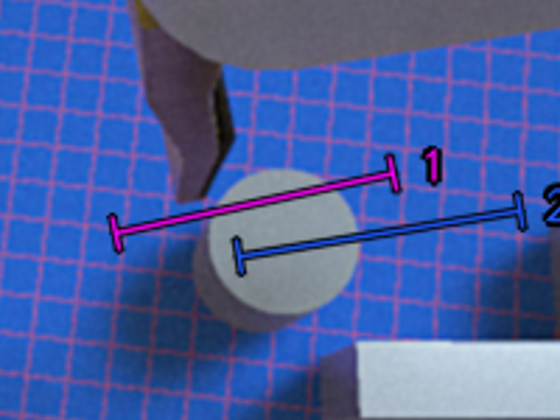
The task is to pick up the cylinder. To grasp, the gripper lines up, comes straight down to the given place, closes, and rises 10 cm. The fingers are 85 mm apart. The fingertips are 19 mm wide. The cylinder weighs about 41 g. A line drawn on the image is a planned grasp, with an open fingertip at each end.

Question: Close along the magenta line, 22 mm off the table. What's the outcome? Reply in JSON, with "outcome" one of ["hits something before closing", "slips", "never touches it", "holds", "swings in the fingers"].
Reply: {"outcome": "holds"}
